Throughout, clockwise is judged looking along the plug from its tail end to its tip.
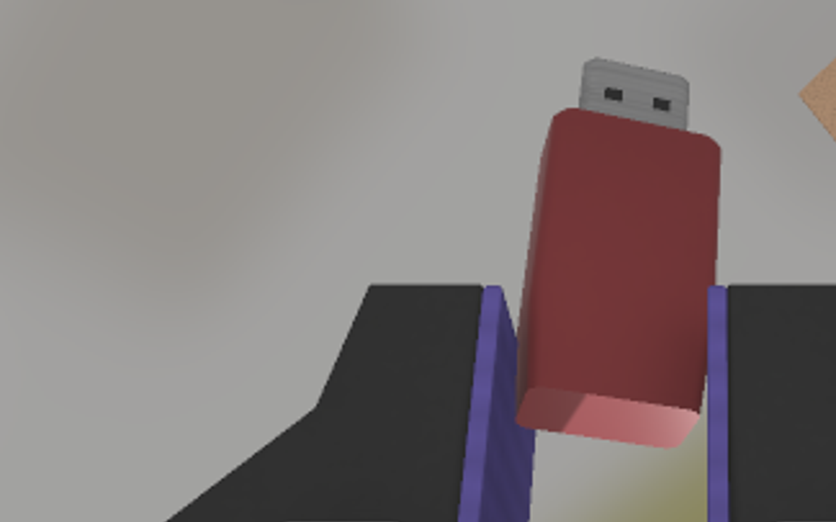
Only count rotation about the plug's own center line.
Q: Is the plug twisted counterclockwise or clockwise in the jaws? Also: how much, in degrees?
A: clockwise, 16°
